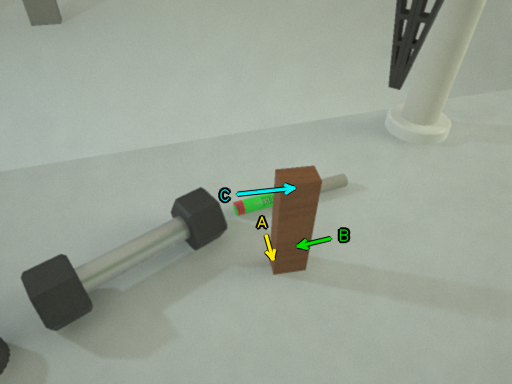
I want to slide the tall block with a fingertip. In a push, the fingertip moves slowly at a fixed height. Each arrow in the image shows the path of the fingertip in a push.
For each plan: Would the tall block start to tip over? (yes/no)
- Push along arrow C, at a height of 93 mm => yes
